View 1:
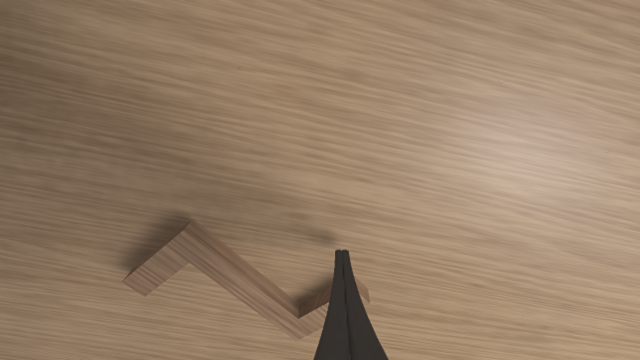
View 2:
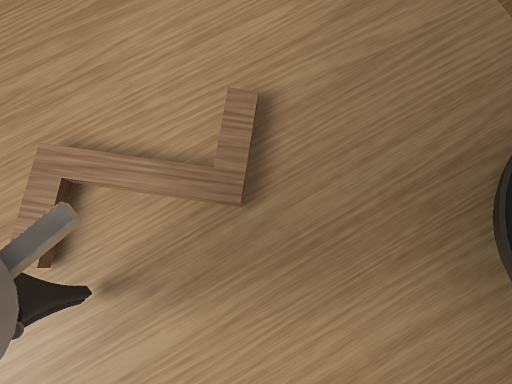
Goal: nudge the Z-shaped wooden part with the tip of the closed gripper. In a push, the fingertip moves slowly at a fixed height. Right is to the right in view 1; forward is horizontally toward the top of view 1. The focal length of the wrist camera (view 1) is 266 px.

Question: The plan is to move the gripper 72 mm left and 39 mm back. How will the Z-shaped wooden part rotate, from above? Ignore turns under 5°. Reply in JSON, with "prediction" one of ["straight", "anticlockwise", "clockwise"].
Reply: {"prediction": "straight"}

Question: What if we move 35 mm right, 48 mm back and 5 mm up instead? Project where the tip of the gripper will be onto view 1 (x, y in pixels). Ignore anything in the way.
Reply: (387, 309)

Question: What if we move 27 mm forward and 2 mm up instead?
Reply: (343, 221)
